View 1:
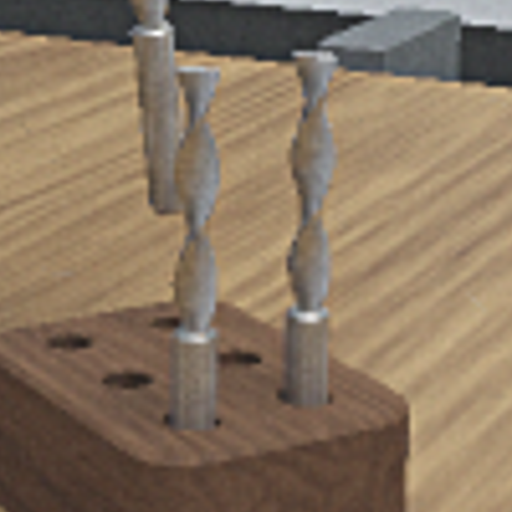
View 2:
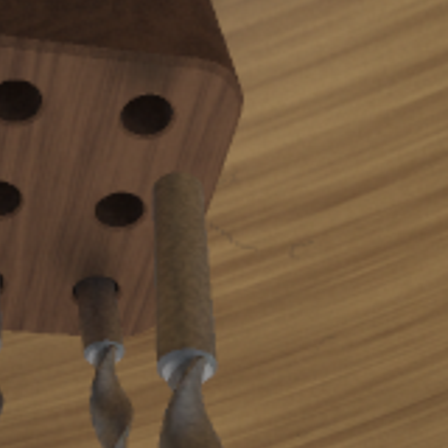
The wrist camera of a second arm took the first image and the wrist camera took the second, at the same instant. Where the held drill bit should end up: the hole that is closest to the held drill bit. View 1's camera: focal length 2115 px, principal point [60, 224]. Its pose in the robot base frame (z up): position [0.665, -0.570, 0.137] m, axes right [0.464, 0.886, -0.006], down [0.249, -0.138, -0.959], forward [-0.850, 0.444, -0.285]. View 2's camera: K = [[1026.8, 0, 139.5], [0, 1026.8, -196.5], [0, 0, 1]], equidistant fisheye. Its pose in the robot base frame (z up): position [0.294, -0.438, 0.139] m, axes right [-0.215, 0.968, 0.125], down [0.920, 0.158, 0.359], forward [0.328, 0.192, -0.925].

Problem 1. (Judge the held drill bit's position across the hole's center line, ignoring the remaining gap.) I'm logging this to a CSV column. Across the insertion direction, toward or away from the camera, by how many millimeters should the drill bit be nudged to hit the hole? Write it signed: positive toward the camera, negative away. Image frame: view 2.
-2.1
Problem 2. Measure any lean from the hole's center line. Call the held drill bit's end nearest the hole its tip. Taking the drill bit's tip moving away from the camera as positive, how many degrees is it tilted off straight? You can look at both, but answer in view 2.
2.6°
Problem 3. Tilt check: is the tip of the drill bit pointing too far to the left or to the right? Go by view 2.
right
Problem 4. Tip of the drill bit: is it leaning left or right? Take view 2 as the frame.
Right.
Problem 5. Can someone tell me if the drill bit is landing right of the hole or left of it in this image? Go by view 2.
It's landing right of it.
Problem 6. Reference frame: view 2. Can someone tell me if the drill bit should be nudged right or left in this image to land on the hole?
It should be nudged left.
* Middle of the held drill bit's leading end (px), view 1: [170, 209]
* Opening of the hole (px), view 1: [172, 321]
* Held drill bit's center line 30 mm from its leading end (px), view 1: [152, 32]
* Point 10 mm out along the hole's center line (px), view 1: [173, 263]
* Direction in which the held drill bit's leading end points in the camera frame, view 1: [0.11, 0.93, 0.34]
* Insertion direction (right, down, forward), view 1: [0.01, 0.96, 0.28]
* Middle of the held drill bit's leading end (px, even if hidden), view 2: [177, 187]
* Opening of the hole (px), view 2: [147, 117]
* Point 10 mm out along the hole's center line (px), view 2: [156, 161]
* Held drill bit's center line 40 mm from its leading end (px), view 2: [190, 438]
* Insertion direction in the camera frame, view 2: [-0.13, -0.36, 0.92]
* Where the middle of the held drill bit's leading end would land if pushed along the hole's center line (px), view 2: [157, 103]
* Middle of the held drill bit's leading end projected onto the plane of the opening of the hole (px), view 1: [169, 315]
